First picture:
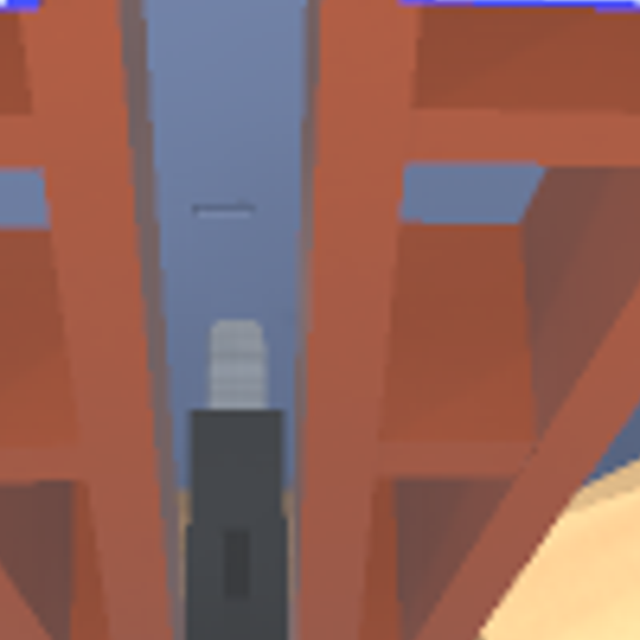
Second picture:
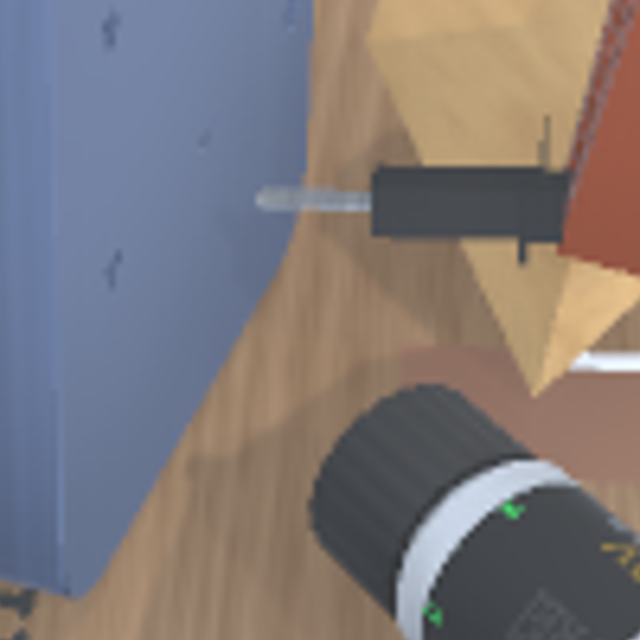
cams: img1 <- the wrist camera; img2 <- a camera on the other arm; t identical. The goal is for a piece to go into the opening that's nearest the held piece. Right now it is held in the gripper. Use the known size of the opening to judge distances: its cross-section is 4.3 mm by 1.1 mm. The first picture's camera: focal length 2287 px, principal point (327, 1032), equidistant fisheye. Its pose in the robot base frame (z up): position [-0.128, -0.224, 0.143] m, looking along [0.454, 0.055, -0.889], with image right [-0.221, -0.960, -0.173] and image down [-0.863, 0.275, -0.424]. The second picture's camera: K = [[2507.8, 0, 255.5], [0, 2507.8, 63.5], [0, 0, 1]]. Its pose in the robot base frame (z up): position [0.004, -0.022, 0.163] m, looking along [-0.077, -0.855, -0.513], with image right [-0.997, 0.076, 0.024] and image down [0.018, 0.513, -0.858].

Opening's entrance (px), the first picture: (223, 209)
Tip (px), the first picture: (236, 322)
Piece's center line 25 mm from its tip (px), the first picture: (237, 591)
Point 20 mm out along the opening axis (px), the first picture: (161, 430)
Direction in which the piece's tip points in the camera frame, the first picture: [-0.03, -0.87, 0.50]
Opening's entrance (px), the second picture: (209, 134)
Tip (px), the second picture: (256, 198)
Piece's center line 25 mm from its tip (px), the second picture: (516, 204)
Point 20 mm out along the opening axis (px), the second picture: (411, 175)
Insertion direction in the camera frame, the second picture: [-0.95, -0.18, 0.26]
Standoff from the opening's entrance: 5 mm
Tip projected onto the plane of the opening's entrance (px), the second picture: (210, 188)
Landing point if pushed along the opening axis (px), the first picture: (249, 274)

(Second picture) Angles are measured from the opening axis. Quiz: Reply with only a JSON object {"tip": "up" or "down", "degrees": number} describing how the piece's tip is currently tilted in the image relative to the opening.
{"tip": "down", "degrees": 10}

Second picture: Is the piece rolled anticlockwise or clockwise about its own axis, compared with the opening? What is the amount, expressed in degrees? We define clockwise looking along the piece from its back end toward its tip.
Can't tell exactly from this view: somewhere between 32 degrees clockwise and 6 degrees anticlockwise. I'd look again from closer, or from another side.

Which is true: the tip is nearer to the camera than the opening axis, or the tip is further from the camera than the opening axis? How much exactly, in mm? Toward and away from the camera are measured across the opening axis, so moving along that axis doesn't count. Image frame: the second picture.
Further, 4 mm

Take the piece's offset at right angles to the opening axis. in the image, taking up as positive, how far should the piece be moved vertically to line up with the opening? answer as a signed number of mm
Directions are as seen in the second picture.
+5 mm

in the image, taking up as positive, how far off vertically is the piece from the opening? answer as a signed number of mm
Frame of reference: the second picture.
-5 mm

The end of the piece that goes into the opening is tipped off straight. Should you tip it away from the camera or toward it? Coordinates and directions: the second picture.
away

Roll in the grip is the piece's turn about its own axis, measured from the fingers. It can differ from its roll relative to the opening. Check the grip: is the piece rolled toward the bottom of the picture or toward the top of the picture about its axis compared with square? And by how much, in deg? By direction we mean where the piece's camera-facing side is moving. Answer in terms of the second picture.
Hard to tell from this view: somewhere between 31 degrees up and 7 degrees down. A closer look or another angle would help.

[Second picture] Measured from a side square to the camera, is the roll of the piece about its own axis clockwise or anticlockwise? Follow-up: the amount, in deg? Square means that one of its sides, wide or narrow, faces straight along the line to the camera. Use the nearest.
Unclear from this view: somewhere between 3 degrees clockwise and 72 degrees anticlockwise. A closer look or another angle would help.
